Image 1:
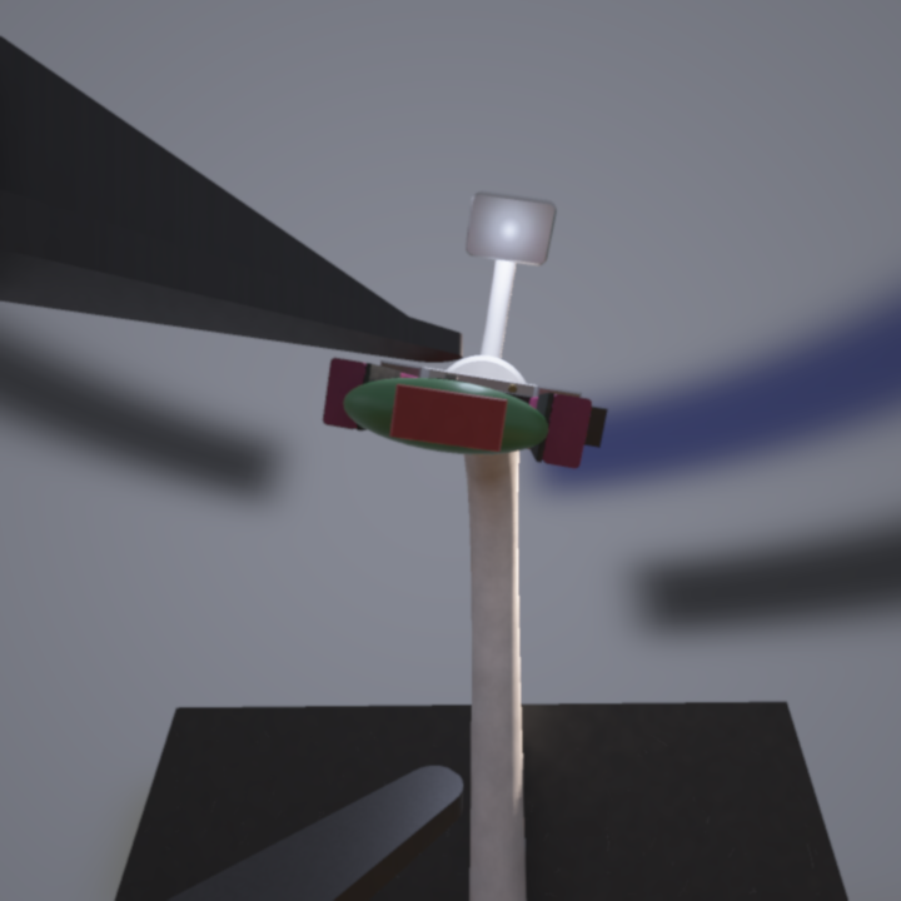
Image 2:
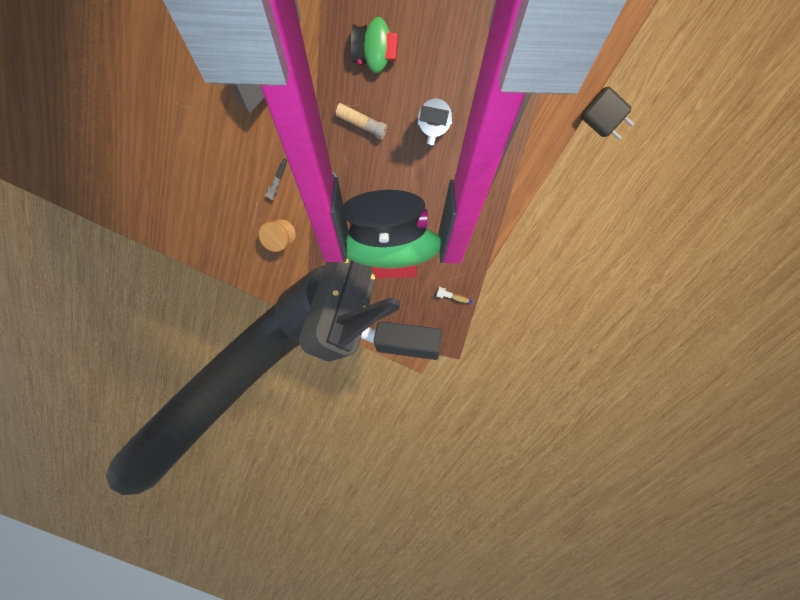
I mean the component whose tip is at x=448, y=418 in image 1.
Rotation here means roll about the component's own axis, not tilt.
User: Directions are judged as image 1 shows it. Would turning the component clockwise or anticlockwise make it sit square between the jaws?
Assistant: Clockwise
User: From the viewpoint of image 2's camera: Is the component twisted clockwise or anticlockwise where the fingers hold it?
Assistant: Clockwise
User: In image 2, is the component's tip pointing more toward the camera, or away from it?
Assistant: Away
